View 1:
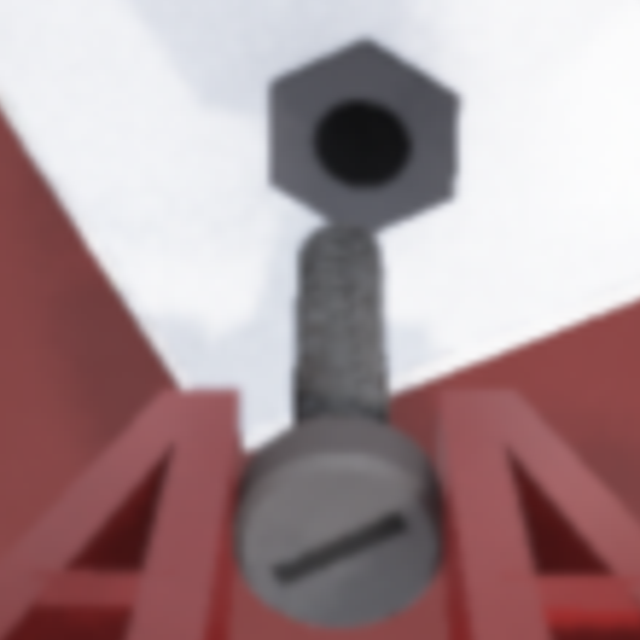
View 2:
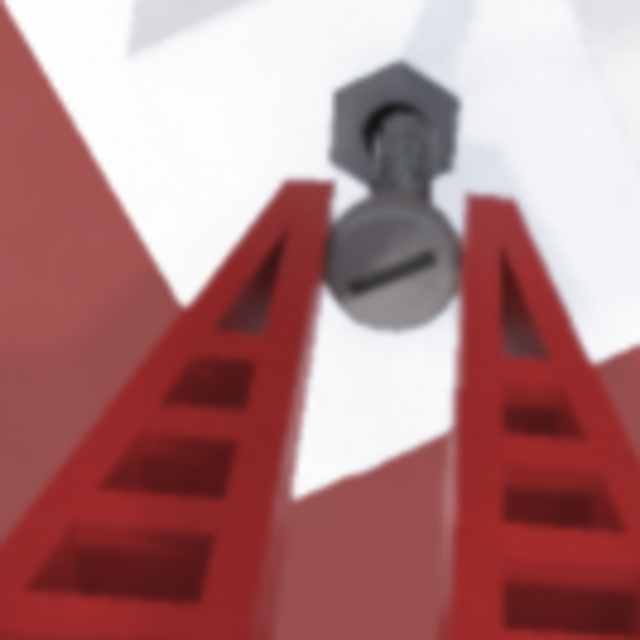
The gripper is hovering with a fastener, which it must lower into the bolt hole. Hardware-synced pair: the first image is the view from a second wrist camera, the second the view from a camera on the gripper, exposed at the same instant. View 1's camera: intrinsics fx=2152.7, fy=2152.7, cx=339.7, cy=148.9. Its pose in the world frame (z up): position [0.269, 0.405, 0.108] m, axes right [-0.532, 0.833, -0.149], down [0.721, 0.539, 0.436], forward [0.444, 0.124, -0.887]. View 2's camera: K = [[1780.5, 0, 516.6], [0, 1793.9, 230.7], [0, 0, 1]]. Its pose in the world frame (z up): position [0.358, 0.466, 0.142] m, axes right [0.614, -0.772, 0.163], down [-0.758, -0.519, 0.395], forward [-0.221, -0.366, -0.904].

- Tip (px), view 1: (341, 258)
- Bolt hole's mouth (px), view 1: (362, 144)
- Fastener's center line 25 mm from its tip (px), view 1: (339, 529)
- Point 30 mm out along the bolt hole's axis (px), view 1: (270, 429)
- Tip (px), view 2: (407, 140)
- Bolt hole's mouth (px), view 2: (395, 133)
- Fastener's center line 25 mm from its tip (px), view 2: (392, 265)
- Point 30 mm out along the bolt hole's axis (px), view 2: (437, 278)
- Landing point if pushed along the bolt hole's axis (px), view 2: (396, 104)
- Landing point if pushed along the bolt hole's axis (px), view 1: (363, 185)
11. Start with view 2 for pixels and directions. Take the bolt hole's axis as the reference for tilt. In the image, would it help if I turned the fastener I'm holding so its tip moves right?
No
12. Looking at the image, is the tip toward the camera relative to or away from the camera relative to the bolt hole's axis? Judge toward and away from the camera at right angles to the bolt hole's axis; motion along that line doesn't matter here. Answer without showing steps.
Toward
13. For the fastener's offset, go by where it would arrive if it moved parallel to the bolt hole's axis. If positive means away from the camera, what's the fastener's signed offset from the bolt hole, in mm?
-2.5 mm
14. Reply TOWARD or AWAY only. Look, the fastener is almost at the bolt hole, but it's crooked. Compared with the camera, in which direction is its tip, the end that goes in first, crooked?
AWAY
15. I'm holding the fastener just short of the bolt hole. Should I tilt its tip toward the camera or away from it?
Toward the camera.
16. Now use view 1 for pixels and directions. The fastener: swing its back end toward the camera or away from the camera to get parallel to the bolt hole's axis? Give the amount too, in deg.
Away, 2°
